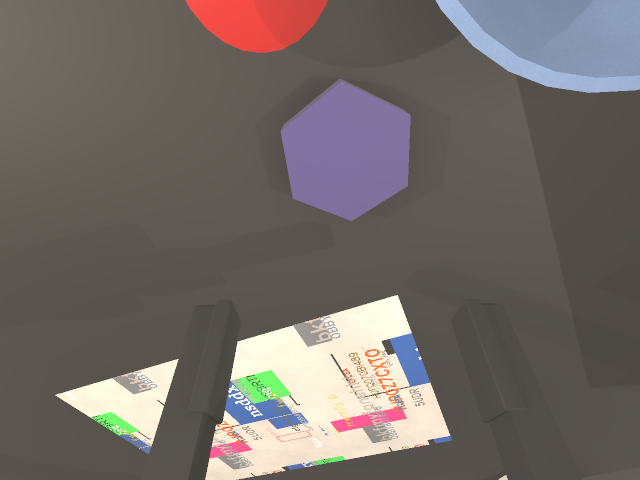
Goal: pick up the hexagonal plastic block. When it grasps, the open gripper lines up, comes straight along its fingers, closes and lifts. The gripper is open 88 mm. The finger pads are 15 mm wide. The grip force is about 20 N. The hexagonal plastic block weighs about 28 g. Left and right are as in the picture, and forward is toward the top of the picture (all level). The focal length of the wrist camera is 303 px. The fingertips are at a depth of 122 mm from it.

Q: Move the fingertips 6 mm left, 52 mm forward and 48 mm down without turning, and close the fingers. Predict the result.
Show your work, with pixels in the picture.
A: Open fingertips: (231, 147) and (430, 146)
Their height above the table: 9 mm
Way in: clear.
The fingers overlap it by 5 mm from their tips.
Width at the pads: 55 mm
Once gripped, the pads press on it about 5° from head-on.
Weight: about 28 g
Center of mass: (346, 155)
The pads can hold that.
Answer: It's held firmly, and lifts cleanly.
